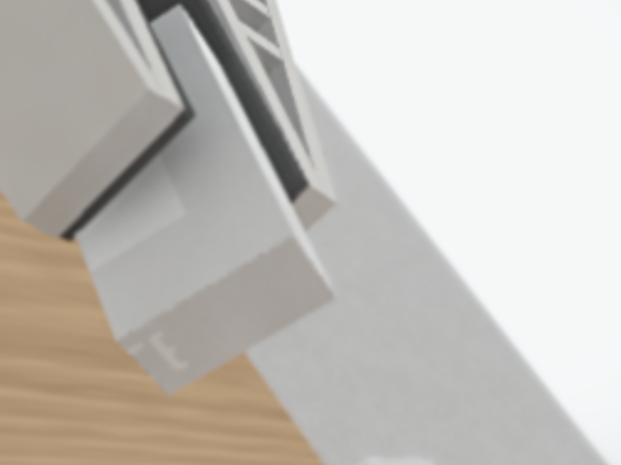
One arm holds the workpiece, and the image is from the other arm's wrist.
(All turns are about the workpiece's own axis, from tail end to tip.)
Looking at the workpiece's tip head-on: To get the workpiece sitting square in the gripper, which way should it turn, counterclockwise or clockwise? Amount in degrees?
counterclockwise, 18°

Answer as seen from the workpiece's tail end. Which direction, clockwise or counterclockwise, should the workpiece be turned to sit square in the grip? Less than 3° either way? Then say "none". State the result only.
clockwise

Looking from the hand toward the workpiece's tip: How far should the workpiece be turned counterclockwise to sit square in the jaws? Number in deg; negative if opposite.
-18
